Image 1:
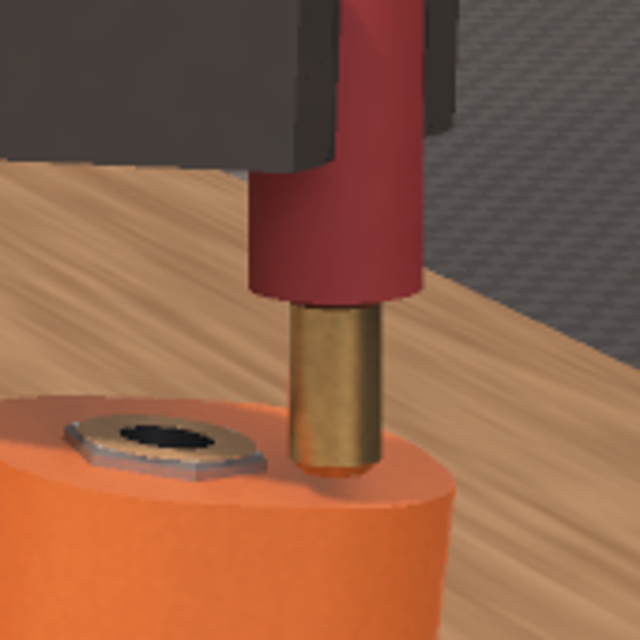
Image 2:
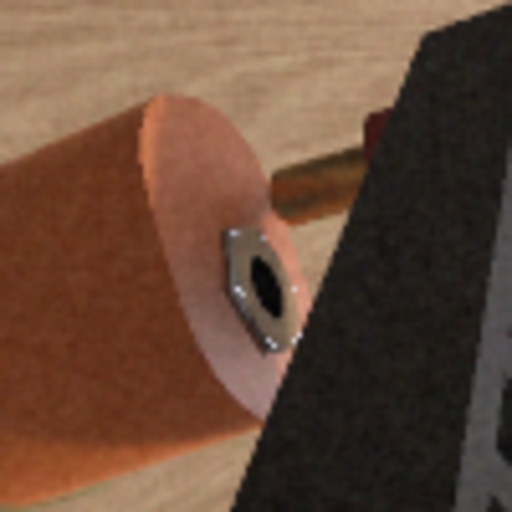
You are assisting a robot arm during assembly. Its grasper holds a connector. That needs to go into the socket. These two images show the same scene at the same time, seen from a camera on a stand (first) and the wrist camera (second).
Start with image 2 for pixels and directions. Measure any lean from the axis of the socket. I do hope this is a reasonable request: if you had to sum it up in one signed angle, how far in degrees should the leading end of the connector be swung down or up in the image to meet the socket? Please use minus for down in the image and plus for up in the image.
-6°

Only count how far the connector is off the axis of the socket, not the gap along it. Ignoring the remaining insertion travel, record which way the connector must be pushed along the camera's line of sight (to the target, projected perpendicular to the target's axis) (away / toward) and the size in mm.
Toward, 9.1 mm

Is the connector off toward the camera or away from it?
away

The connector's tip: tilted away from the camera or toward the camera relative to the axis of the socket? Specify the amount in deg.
Away, 3°

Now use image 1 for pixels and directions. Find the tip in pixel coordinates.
[335, 470]

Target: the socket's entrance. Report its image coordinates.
[166, 437]

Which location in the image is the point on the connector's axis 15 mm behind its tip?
[335, 219]

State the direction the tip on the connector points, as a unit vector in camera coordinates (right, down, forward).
[0.00, 0.99, 0.10]

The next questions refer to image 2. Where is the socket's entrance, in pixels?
[266, 287]

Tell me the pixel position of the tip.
[278, 200]

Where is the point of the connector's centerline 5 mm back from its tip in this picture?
[327, 186]

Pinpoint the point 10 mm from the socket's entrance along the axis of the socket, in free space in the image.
[371, 247]

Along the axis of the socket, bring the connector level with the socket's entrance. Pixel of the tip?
[274, 201]

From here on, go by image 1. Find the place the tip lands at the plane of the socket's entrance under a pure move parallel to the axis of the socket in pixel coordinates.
[334, 476]
